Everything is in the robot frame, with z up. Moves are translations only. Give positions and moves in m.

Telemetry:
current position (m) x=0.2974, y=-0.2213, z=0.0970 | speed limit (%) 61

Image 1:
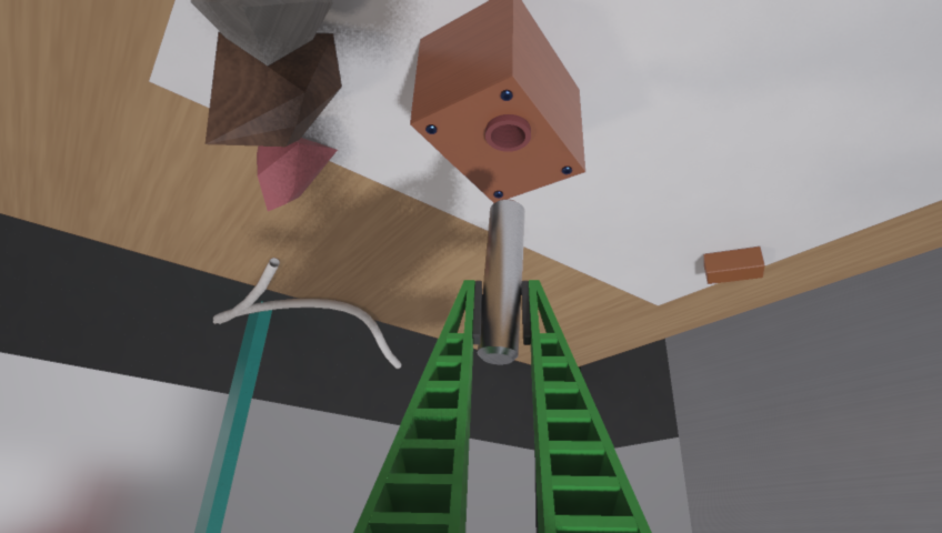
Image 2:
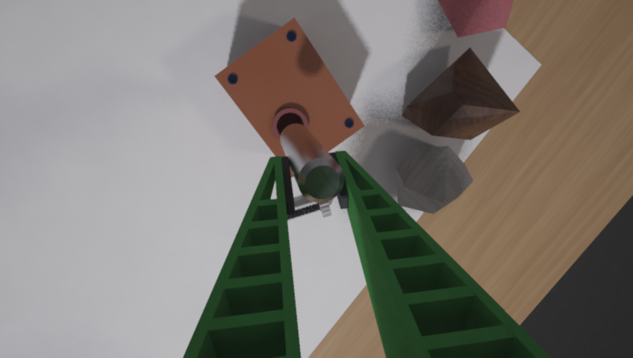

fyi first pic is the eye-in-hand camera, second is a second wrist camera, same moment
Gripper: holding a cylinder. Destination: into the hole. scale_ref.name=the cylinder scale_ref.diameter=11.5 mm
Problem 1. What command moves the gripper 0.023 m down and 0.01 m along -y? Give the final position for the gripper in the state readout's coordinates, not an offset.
x=0.2974, y=-0.2313, z=0.0740
